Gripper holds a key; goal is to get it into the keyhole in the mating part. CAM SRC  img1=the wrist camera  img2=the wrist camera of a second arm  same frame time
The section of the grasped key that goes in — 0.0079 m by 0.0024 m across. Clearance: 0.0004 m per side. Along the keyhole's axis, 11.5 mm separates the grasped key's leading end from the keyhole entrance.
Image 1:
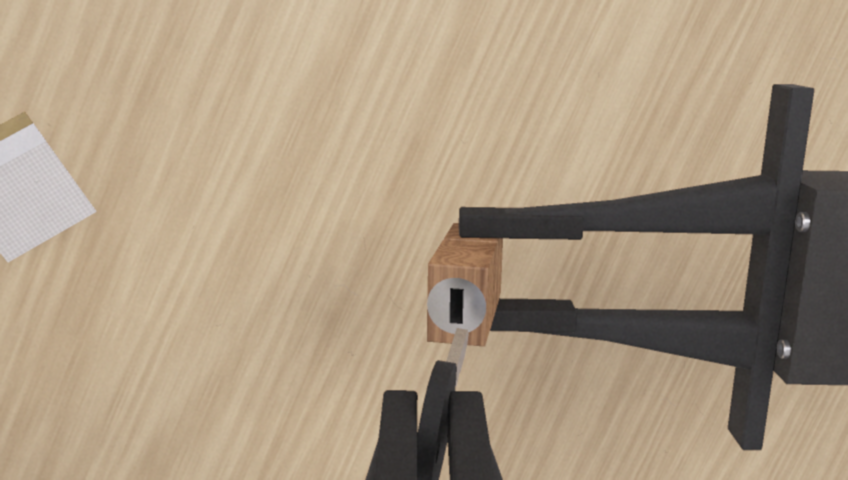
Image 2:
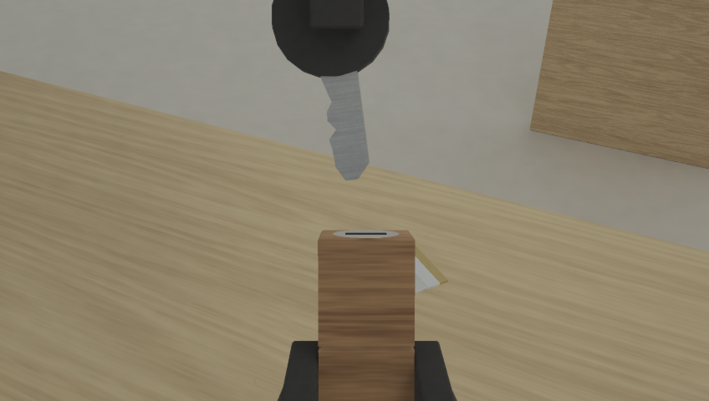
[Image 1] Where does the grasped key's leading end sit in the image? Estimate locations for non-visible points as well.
(462, 337)
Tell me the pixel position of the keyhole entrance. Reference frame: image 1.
(456, 306)
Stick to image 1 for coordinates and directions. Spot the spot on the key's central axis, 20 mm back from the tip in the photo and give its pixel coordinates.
(447, 388)
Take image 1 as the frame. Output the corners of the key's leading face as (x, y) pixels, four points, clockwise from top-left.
(457, 332), (468, 334), (467, 343), (456, 341)
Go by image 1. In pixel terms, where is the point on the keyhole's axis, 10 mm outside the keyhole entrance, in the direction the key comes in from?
(449, 321)
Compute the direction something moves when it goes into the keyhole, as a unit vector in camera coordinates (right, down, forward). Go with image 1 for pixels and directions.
[0.19, -0.27, 0.95]
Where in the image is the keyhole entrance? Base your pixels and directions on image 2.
(365, 233)
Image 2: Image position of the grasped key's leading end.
(351, 179)
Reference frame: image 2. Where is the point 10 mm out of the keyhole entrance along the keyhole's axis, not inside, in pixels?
(366, 186)
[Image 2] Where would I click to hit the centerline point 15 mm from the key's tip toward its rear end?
(342, 106)
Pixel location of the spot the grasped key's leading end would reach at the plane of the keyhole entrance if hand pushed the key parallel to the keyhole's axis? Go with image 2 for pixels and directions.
(351, 235)
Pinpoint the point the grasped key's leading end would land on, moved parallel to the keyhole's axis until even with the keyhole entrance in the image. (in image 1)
(469, 318)
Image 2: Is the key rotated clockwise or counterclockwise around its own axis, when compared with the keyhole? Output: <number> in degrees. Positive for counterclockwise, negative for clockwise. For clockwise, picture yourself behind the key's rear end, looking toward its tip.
-5
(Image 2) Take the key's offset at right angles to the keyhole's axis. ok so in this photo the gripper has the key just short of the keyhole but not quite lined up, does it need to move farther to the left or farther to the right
farther to the right
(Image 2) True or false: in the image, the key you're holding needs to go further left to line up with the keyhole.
False
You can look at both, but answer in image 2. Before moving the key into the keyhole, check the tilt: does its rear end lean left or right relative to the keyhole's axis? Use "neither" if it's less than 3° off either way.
Left
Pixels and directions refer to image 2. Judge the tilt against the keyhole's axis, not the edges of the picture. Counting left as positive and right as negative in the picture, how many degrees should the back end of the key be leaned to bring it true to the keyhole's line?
-7°
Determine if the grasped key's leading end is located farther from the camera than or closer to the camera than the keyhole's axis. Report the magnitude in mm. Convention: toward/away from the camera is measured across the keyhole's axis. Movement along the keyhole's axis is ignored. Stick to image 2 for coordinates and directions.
3.2 mm closer
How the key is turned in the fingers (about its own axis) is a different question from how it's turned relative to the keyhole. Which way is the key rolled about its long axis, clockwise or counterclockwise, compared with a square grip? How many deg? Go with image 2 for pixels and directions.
4° clockwise
